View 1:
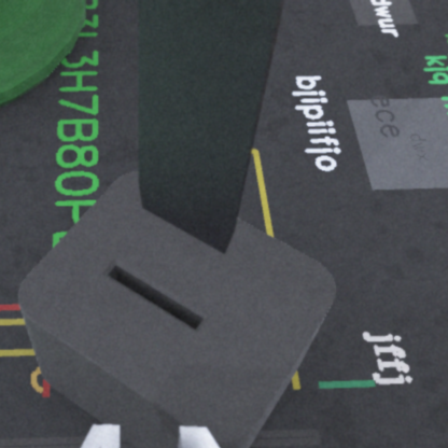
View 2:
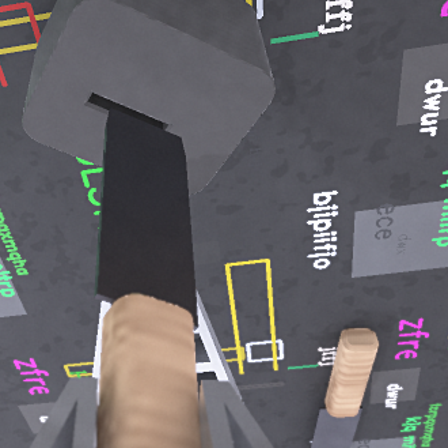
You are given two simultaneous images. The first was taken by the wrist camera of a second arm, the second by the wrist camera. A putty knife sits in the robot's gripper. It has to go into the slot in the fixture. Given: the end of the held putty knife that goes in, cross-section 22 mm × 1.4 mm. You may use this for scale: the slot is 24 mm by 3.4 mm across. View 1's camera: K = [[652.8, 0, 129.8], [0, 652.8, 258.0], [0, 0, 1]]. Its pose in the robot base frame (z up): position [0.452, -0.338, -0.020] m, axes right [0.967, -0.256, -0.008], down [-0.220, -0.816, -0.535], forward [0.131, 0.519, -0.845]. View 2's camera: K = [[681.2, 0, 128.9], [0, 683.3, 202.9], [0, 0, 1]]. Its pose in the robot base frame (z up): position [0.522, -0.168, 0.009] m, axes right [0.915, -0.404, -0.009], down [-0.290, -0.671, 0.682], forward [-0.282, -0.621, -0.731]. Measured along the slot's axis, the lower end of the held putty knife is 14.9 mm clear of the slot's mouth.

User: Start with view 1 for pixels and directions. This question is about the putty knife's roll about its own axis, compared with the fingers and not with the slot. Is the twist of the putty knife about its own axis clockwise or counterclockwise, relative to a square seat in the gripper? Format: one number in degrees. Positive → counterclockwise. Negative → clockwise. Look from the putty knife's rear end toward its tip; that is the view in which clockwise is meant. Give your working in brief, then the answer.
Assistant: Across its tip, its midline runs from x=144, y=207 to x=224, y=252
Square in the fingers, that would run from x=136, y=222 to x=231, y=236
So it's rolled about 25° clockwise
So: -25
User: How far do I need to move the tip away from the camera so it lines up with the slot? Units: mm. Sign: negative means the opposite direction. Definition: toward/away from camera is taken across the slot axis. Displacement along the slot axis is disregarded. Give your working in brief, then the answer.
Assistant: View 1: tip at x=183, y=229, slot at x=154, y=294
View 2: tip at x=145, y=123, slot at x=128, y=115
Let g be the gap along the axis, d the offset away from view 1's camera, and s the offset to the right in view 1
s ≈ 5.1 mm
In view 1 it looks 13.9 mm out along the axis: 0.49 g + 0.87 d - 0.03 s = 13.9
In view 2 it looks 2.1 mm out along the axis: 0.58 g - 0.81 d - 0.06 s = 2.1
Solving: g = 14.9 mm, d = 7.7 mm
So: -7.7
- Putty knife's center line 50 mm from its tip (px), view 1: x=202, y=32
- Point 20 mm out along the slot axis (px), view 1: x=157, y=245
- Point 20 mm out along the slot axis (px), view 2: x=127, y=160
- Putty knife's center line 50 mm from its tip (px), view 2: x=147, y=271
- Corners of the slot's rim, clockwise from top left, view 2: x=92, y=94, x=169, y=126, x=163, y=135, x=87, y=103
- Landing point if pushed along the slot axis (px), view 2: x=145, y=91
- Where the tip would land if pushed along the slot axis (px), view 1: x=179, y=266
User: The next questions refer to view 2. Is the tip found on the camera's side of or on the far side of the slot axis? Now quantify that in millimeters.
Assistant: Camera's side, 8.0 mm
